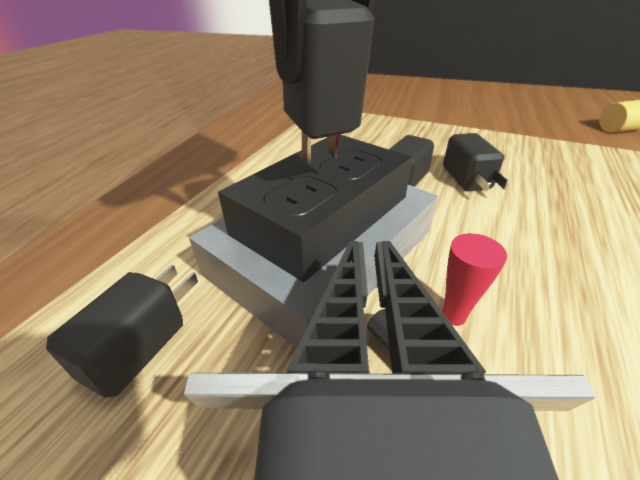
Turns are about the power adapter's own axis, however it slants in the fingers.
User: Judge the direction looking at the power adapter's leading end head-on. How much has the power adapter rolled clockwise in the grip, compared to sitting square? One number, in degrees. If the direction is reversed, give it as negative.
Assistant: -20

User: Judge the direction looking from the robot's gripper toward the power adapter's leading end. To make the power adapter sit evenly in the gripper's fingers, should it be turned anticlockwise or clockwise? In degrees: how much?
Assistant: Anticlockwise, 20°

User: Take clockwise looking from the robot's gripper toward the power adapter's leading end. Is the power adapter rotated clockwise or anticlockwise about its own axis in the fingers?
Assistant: Clockwise
